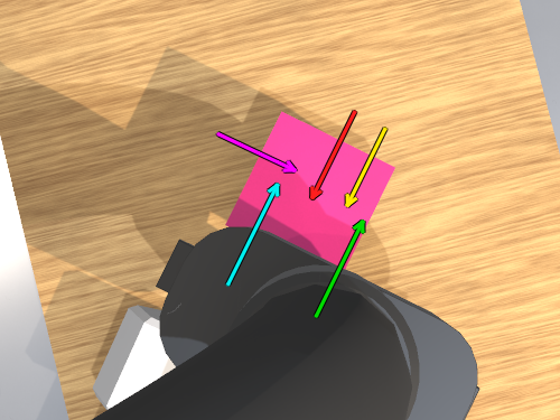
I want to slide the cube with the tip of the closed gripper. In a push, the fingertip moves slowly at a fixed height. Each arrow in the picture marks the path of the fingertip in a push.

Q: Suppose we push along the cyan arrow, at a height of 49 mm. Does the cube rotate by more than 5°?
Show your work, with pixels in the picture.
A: The push goes from (228, 284) to (277, 185).
In the picture, it goes mostly up.
The center of mass is at (310, 197).
The push's line passes left of the center of mass.
Pushing up, left of the center of mass, turns it clockwise.
Answer: Yes
